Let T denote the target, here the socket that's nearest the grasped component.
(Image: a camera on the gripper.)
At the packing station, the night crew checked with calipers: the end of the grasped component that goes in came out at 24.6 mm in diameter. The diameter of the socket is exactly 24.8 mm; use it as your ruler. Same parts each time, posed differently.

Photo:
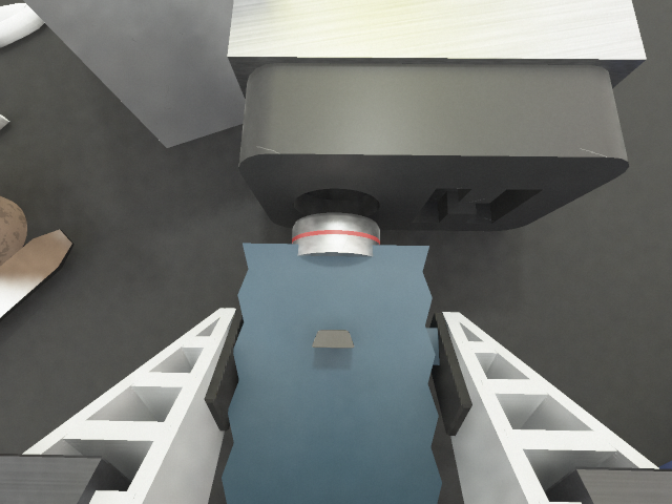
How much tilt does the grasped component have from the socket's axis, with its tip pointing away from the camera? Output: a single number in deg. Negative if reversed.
0
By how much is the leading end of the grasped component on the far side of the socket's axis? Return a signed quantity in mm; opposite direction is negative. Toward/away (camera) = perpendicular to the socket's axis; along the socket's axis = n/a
0.0
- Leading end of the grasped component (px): (336, 227)
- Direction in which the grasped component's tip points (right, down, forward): [0.02, -0.97, 0.23]

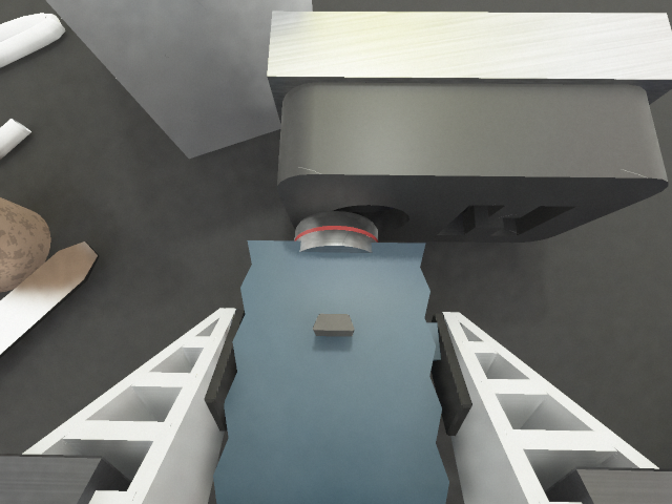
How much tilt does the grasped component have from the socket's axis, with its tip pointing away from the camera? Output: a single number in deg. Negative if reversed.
10
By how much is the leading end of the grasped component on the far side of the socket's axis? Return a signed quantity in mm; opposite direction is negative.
3.1
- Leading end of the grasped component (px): (336, 230)
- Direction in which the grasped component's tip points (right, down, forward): [0.02, -0.92, 0.39]

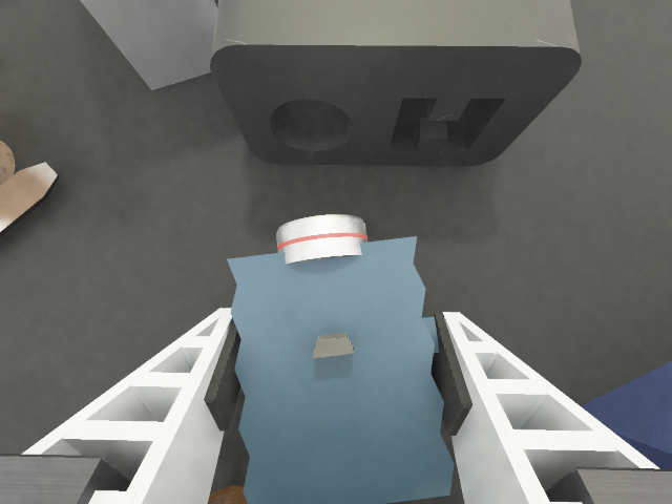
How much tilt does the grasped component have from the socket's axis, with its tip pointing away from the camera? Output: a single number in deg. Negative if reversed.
-4
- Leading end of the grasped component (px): (320, 226)
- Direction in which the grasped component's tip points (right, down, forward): [-0.12, -0.98, 0.15]
